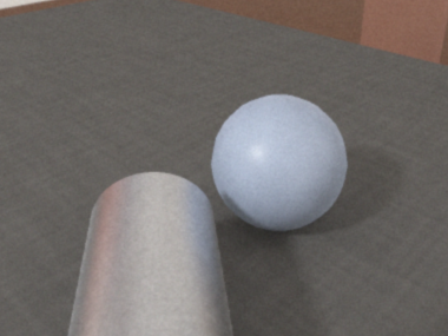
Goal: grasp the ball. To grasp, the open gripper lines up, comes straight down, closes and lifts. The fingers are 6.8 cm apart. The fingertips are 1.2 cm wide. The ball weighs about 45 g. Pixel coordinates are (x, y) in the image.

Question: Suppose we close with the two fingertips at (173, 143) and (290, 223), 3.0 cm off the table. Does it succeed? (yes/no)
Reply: no
